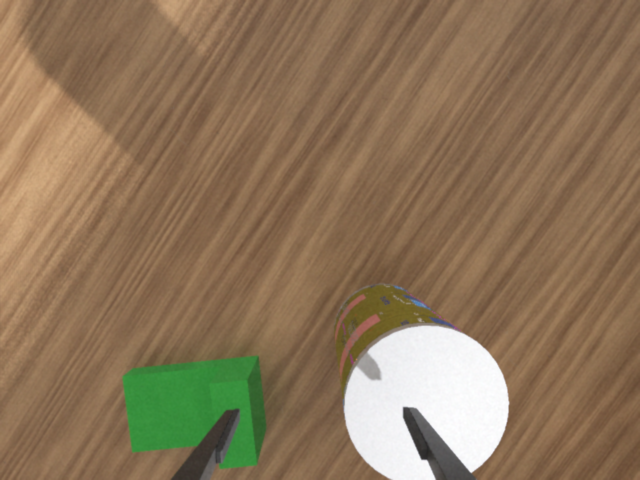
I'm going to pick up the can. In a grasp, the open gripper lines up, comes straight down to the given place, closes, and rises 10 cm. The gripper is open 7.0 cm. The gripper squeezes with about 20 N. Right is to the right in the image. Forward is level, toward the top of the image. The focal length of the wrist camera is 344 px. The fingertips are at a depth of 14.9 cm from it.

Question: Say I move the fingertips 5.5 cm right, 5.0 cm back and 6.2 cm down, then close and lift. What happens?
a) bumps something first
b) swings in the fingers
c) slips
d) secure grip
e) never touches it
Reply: e

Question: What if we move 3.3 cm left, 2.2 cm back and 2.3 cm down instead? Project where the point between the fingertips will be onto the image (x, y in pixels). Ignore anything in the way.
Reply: (255, 431)

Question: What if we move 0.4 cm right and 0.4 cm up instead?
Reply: (330, 417)
